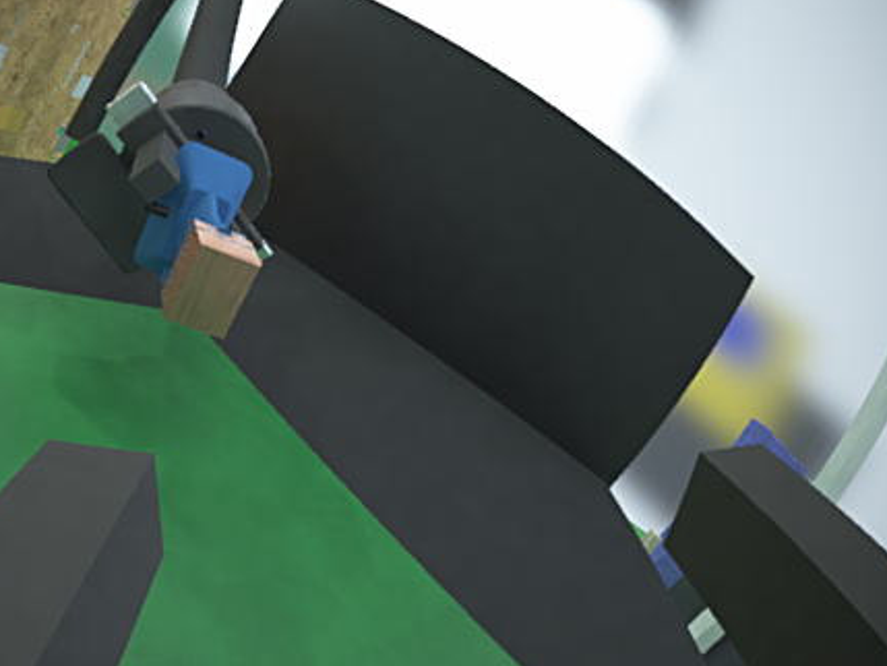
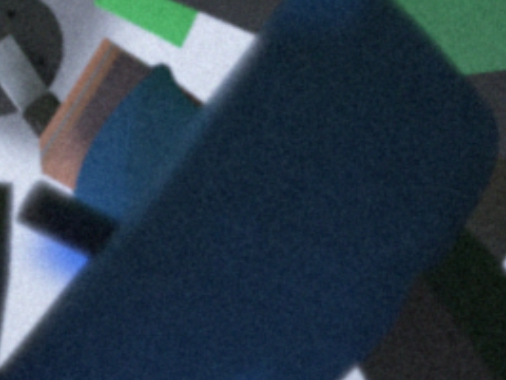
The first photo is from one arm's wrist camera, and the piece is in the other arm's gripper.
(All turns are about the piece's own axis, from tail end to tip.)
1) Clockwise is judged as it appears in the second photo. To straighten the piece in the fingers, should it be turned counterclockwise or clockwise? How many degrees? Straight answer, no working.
counterclockwise, 29°

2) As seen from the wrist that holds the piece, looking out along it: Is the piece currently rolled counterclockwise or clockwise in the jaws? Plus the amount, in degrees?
clockwise, 29°

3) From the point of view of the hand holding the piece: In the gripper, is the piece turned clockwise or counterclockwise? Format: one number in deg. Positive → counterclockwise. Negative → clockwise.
-29

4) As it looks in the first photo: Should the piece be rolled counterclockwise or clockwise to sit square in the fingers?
clockwise
